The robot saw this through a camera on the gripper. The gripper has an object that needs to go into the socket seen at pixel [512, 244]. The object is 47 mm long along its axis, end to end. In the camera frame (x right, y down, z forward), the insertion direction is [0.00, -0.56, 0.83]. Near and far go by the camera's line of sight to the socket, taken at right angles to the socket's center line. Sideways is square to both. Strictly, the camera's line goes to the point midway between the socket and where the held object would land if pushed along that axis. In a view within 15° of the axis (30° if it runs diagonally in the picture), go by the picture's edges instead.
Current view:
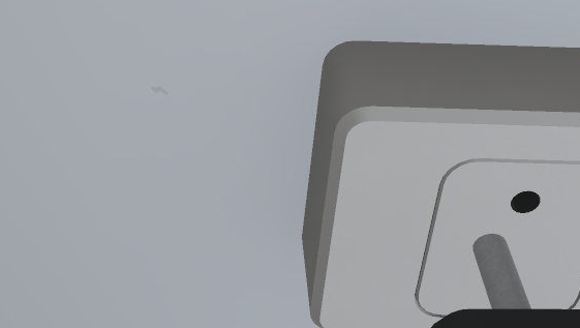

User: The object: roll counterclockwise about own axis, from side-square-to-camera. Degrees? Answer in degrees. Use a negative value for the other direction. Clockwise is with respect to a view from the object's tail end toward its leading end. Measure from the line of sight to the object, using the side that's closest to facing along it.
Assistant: -21
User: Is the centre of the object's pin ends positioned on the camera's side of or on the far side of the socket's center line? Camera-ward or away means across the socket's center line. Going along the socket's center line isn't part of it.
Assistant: camera's side
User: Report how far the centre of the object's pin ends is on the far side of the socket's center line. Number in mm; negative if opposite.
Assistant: -19.9
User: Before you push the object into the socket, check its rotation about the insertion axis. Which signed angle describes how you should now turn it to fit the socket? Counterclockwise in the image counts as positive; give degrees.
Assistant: -2°
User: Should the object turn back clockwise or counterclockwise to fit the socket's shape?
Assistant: clockwise
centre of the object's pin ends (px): (477, 294)
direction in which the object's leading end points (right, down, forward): [0.01, -0.55, 0.83]
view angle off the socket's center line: 47 degrees
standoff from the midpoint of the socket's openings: 25.7 mm
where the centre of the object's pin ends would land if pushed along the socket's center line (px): (439, 174)
